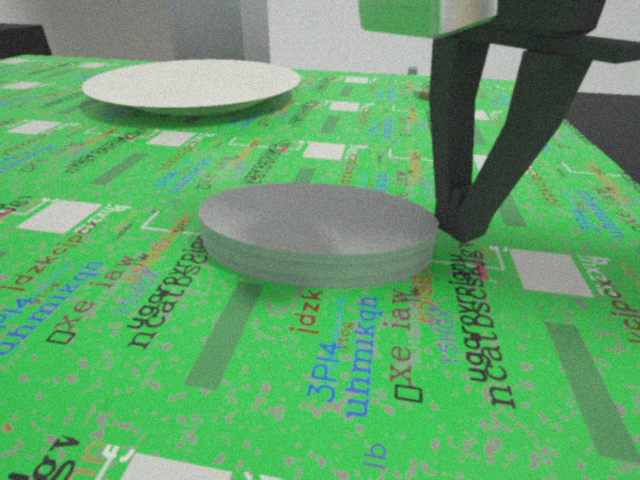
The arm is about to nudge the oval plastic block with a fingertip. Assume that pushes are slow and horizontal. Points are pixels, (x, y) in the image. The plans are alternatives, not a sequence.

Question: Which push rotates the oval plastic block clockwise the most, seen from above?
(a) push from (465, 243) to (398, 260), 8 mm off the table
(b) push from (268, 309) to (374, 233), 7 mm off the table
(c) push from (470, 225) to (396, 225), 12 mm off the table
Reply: (a)
